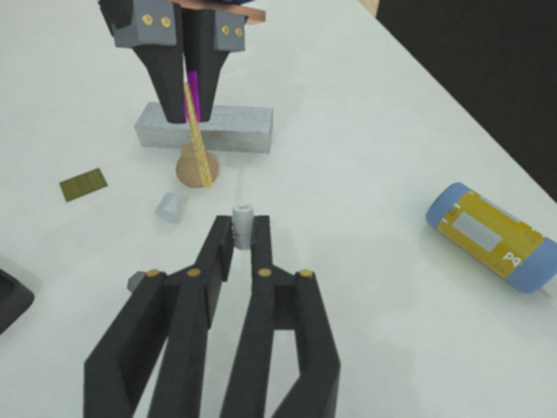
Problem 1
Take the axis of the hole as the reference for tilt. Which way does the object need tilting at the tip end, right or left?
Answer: Left

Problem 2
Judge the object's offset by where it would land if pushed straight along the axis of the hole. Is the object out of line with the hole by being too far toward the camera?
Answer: No

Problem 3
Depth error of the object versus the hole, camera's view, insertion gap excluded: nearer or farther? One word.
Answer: farther

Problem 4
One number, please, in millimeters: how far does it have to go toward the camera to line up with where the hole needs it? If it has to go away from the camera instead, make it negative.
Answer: +25 mm

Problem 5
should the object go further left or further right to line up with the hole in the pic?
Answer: further right

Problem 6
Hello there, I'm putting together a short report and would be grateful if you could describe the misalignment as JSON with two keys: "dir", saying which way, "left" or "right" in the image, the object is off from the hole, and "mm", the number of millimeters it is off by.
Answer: {"dir": "left", "mm": 18}
